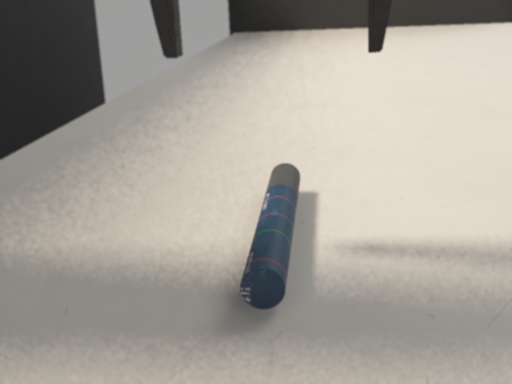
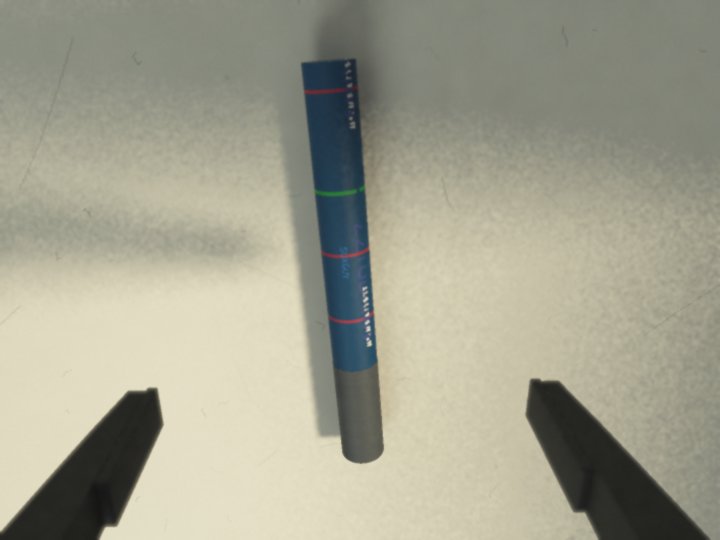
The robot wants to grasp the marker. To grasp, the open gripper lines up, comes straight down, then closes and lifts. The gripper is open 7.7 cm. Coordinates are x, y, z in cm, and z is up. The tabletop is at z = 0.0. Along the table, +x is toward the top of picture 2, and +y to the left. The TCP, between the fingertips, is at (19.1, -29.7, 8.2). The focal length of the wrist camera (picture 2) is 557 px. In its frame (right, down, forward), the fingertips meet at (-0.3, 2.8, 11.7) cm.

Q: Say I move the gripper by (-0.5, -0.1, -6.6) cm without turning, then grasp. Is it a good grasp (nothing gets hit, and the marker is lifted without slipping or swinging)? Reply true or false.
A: false

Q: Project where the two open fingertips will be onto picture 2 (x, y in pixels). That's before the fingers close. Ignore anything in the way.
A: (228, 295) and (466, 291)

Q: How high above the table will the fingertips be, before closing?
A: 1.6 cm
